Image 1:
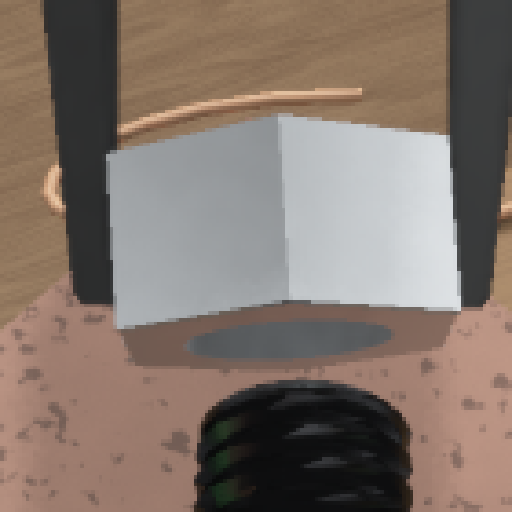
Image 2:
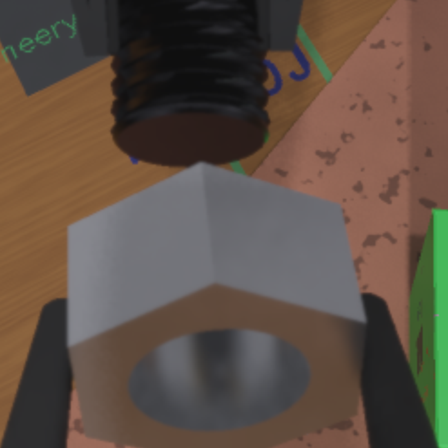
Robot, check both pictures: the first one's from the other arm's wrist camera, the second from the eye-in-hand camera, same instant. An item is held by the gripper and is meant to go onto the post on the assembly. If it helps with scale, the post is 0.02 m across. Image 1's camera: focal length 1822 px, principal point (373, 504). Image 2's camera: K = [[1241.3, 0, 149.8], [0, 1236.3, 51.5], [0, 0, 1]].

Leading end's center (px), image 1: (289, 341)
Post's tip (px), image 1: (304, 430)
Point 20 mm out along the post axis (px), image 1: (305, 249)
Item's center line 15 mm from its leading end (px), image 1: (279, 191)
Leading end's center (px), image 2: (206, 261)
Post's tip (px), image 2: (190, 141)
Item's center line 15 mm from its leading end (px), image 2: (217, 367)
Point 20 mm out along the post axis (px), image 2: (194, 302)
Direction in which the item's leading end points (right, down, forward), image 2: [-0.05, -0.67, 0.74]
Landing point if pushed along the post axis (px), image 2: (203, 159)
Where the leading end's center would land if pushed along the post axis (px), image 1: (288, 461)
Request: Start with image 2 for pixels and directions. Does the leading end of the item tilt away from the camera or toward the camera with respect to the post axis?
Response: Away
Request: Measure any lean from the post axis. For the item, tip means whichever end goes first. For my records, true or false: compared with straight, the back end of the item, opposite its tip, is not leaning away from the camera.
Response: True
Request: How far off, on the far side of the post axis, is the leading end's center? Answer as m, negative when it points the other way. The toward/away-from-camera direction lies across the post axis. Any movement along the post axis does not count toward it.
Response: 0.0062
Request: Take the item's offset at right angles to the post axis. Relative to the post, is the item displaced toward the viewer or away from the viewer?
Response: Away from the viewer
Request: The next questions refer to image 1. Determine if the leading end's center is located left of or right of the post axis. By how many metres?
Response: Left, 0.0015 m
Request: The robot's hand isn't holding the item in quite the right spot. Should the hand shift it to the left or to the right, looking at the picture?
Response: It should shift it to the right.
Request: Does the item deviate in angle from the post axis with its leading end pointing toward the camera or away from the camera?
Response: Away
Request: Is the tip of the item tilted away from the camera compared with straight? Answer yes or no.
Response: yes
